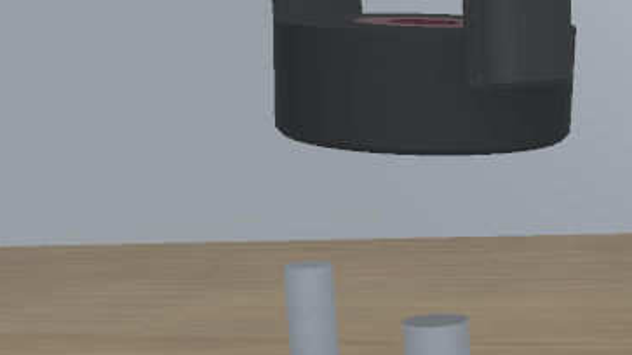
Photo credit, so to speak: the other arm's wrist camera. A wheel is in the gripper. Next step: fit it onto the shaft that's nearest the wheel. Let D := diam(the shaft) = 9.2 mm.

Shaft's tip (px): (435, 320)
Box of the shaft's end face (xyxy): [402, 313, 468, 327]
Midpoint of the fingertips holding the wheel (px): (410, 89)
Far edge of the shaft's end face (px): (434, 313)
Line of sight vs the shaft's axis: 79°
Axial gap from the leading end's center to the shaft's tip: 26 mm
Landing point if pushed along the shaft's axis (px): (433, 323)
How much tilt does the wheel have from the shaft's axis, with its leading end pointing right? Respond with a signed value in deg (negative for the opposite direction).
-4
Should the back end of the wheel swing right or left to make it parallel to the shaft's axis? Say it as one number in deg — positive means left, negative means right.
4
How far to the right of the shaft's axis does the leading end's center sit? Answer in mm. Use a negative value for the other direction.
0
